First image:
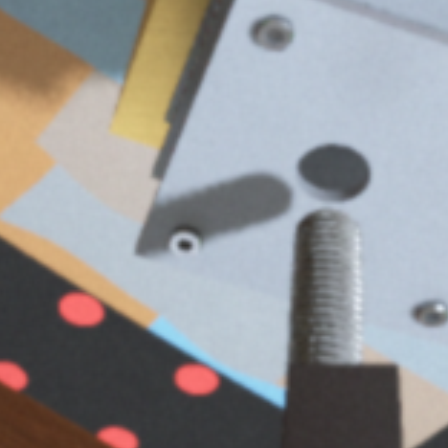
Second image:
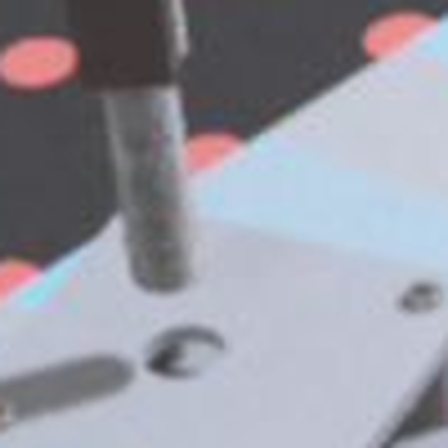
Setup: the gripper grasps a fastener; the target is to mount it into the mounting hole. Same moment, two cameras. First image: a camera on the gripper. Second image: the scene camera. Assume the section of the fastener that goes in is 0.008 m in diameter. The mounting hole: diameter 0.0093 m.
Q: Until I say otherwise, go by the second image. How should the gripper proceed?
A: It's lined up and straight, so push it straight in.
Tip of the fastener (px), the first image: (328, 232)
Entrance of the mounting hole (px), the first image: (333, 174)
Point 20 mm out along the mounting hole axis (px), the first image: (329, 286)
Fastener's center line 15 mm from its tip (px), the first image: (326, 323)
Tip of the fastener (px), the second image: (167, 274)
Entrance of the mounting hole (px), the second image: (183, 352)
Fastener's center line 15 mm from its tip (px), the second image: (150, 161)
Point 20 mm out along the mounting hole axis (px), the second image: (159, 204)
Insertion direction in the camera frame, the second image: [0.08, 0.80, 0.60]
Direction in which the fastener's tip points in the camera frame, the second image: [0.07, 0.80, 0.59]
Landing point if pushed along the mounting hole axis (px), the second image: (180, 353)
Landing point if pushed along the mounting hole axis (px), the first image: (330, 175)
